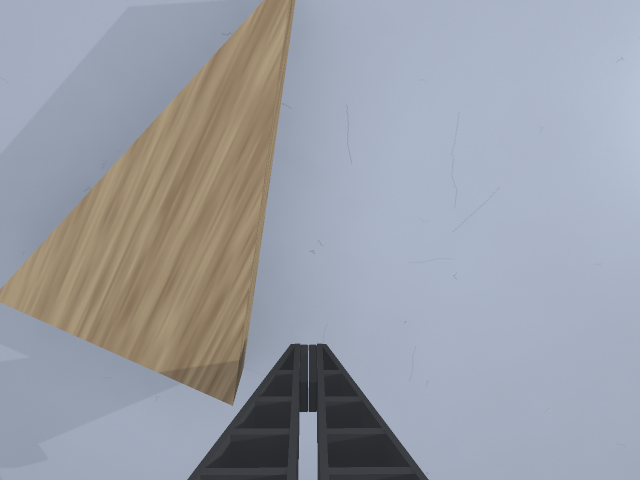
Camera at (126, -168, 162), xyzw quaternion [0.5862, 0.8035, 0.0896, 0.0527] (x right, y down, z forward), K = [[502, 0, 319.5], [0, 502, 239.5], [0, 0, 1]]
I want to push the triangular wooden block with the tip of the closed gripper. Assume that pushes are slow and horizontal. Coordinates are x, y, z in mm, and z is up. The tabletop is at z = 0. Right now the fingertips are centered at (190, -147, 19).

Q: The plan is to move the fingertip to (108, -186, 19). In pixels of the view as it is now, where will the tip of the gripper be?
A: (263, 49)

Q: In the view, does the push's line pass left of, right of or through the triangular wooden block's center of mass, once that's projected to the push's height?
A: Right of it

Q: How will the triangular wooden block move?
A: It slides, and turns counterclockwise by about 10° (seen from above).

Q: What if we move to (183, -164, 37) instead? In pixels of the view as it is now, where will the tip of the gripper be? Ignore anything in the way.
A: (257, 347)
